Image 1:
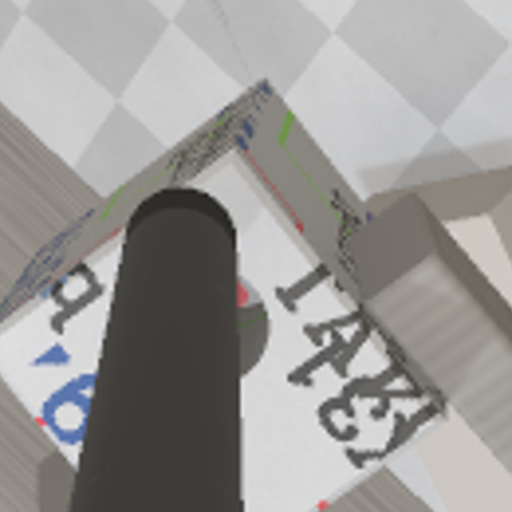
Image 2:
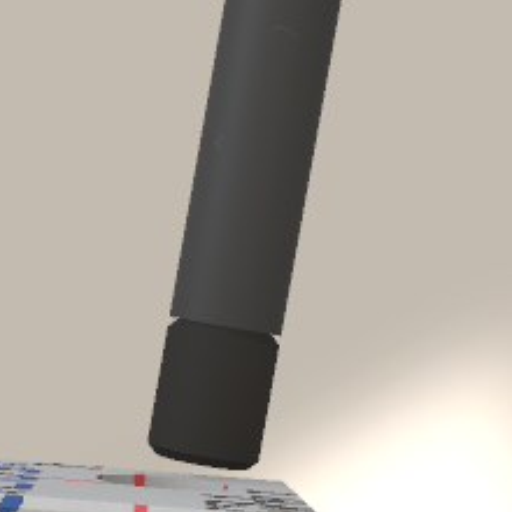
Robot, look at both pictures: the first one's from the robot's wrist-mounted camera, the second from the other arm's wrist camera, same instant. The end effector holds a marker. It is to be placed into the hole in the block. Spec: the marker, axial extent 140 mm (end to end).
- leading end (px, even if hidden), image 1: x=181, y=240
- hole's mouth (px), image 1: x=206, y=326
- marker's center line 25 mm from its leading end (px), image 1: x=176, y=289
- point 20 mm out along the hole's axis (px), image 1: x=186, y=379
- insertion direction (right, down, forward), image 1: [0.12, -0.23, 0.97]
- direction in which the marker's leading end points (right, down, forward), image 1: [0.03, -0.19, 0.98]
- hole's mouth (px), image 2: x=163, y=482
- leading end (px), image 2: x=201, y=461
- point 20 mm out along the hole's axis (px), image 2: x=179, y=275
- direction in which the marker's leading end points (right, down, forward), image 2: [-0.17, 0.98, 0.05]
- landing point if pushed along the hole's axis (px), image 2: x=199, y=477
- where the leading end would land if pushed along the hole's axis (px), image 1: x=182, y=236
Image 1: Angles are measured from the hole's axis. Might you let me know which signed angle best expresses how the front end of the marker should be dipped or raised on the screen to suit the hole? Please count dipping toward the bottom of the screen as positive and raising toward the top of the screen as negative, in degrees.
-2.4°
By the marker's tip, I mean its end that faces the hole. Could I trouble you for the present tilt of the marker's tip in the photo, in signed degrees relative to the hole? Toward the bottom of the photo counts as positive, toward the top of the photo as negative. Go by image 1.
+2.4°
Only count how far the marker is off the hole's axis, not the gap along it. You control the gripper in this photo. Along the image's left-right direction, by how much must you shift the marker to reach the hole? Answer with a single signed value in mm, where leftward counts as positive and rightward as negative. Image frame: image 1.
-2.6 mm
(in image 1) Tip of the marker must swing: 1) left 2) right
2
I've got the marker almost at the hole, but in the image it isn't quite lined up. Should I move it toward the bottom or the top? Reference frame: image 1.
bottom
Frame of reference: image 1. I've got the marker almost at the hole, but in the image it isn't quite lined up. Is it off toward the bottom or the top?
top
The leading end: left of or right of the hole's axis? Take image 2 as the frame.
right
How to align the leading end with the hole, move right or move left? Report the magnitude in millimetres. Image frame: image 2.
3.6 mm left
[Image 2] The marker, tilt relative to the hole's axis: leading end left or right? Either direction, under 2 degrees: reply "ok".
left
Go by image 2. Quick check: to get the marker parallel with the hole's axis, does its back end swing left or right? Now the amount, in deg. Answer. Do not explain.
5.5 degrees left
